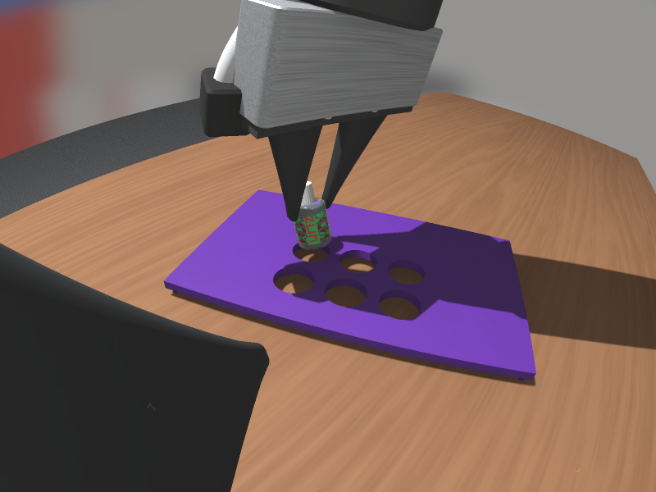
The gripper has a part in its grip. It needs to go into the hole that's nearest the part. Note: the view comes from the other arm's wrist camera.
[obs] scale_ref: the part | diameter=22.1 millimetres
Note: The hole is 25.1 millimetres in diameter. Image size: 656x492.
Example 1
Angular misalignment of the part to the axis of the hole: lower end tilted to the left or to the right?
Right
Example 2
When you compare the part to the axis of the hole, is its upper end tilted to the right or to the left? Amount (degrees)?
Left, 14 deg
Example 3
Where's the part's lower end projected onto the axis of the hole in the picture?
(311,245)
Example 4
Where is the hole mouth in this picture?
(311,250)
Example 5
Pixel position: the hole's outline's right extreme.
(330,251)
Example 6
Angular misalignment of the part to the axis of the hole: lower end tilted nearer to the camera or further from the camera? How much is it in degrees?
Nearer, 9 deg
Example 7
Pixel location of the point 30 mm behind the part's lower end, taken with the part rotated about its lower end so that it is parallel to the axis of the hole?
(317,203)
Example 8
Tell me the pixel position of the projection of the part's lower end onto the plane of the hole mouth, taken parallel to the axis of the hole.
(315,248)
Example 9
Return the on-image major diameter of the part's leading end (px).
27 px
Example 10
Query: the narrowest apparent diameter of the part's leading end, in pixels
11 px
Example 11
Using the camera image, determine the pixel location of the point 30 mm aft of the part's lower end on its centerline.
(306,201)
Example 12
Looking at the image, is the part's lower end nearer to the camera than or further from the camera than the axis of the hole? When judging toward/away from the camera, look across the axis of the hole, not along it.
Further
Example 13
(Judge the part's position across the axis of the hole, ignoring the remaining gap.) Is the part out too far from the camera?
Yes
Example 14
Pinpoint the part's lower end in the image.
(315,243)
